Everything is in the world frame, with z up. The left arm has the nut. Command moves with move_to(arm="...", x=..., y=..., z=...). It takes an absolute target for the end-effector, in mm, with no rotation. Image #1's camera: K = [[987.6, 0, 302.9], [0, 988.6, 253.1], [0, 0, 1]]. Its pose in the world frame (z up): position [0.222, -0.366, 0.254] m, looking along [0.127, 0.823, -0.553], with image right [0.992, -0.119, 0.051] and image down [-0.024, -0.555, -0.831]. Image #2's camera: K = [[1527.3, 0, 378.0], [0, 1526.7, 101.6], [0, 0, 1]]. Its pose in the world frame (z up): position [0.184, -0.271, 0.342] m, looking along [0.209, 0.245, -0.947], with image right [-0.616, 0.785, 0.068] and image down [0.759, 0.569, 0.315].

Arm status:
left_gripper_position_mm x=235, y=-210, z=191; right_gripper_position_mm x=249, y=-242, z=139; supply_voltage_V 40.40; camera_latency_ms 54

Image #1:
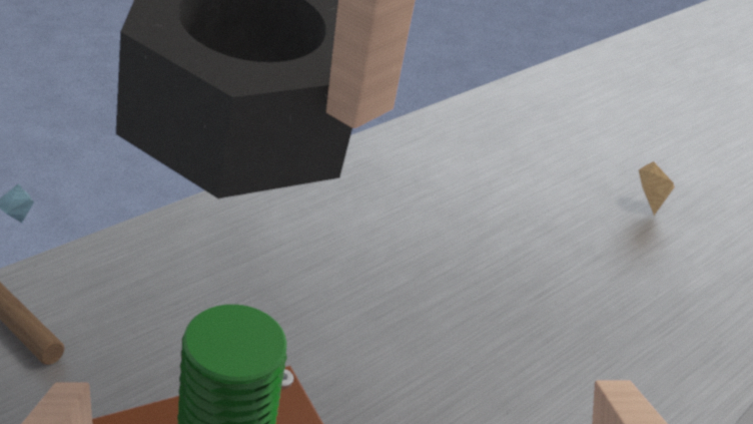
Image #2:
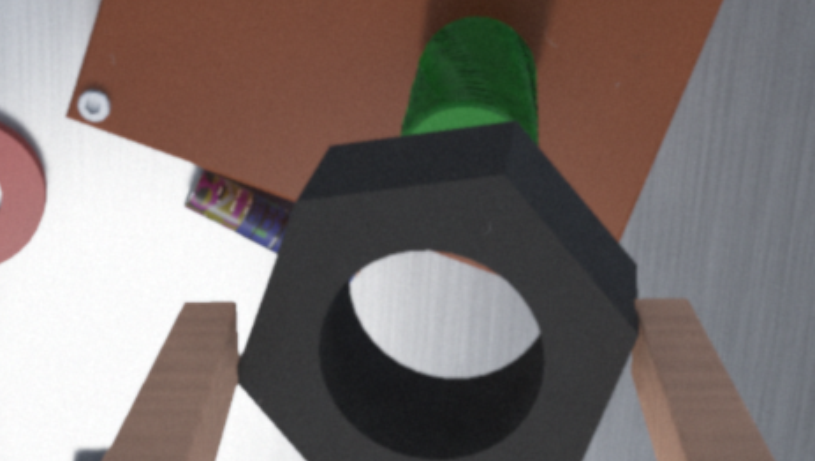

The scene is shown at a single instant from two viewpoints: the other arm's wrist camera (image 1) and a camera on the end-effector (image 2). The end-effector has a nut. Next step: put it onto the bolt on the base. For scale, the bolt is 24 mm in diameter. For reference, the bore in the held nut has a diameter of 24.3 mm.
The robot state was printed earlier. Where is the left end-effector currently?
x=235, y=-210, z=191
